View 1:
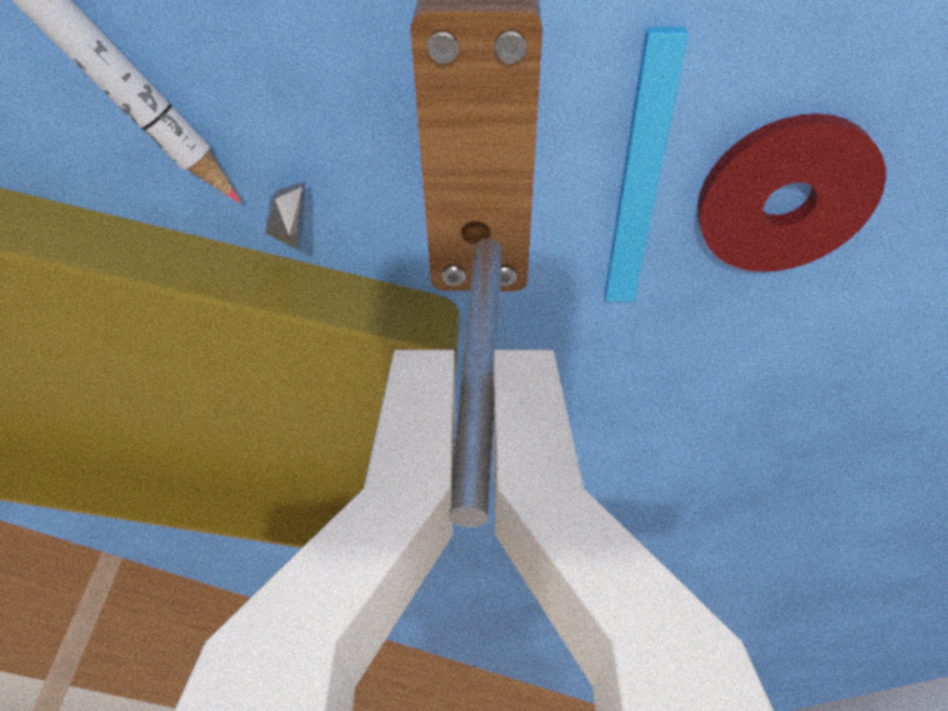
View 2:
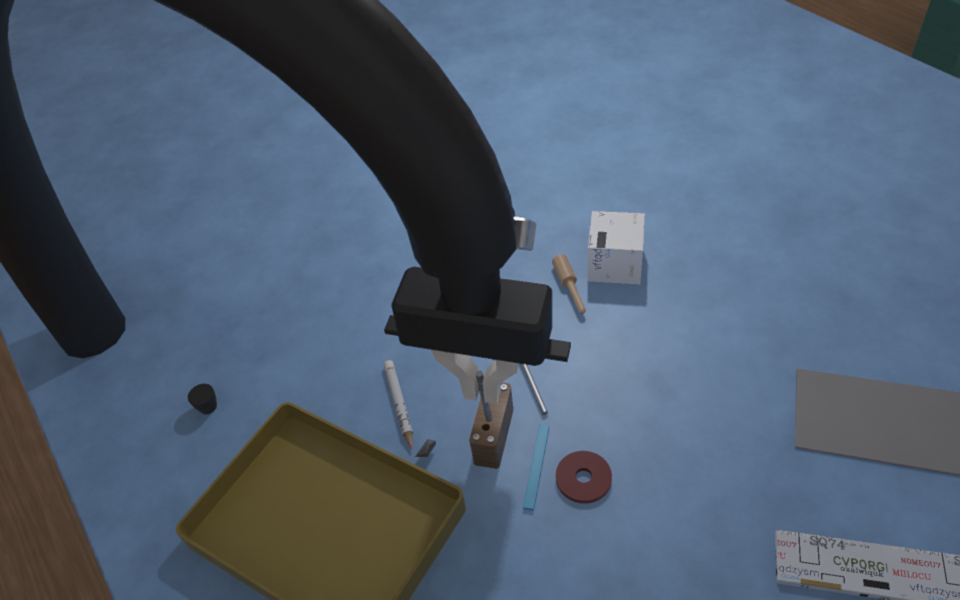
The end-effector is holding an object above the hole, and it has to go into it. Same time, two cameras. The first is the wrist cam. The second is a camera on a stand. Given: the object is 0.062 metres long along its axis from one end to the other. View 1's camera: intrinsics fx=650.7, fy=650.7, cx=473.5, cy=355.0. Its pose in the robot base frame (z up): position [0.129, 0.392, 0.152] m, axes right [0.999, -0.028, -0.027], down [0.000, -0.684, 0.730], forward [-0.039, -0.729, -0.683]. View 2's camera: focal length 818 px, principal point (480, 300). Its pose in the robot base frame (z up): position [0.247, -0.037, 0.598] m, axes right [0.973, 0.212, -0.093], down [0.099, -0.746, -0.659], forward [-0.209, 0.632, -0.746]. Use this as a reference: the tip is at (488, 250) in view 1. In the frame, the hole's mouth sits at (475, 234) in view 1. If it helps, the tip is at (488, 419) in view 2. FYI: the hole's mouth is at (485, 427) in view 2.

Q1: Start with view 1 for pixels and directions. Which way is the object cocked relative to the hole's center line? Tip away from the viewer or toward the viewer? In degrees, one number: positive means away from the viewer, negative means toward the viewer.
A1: 0

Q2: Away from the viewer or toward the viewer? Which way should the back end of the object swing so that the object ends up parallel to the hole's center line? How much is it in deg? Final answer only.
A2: 0 degrees

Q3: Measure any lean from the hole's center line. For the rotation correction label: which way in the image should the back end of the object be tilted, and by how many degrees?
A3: Right, 2°

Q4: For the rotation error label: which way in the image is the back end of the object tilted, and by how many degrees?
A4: Left, 2°

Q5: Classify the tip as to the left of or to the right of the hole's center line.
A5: Right

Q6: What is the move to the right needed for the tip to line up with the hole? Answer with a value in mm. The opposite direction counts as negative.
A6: -3

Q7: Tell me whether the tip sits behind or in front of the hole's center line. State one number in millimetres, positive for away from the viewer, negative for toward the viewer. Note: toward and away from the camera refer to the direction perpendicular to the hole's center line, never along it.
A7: -3
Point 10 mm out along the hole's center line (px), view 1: (474, 263)
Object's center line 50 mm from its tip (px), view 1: (473, 449)
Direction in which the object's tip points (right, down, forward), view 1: [0.06, -0.73, 0.68]
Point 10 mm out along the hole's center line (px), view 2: (484, 420)
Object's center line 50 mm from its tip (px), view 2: (481, 382)
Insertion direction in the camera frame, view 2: [0.09, 0.66, 0.75]
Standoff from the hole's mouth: 9 mm
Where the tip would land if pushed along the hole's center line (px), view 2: (489, 425)
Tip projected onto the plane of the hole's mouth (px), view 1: (488, 225)

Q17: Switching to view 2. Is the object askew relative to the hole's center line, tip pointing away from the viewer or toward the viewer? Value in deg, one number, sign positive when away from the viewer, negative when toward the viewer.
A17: -1

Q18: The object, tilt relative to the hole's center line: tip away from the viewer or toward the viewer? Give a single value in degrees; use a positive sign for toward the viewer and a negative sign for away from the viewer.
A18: 1

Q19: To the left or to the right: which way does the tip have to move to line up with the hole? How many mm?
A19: Left, 4 mm
